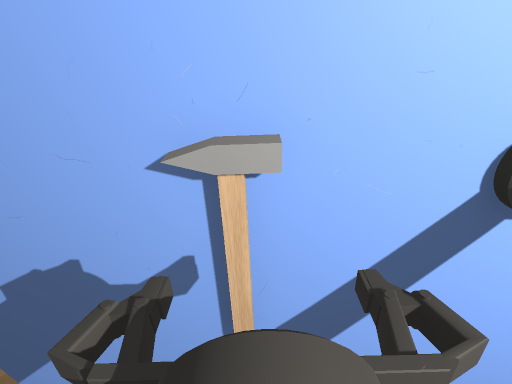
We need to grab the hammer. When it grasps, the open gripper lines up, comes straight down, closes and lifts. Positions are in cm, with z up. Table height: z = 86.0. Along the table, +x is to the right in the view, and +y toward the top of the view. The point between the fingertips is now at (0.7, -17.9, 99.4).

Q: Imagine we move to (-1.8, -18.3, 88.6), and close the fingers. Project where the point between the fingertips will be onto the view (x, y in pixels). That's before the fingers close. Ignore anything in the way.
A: (230, 192)

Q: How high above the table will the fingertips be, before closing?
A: 2.6 cm

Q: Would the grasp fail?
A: Yes
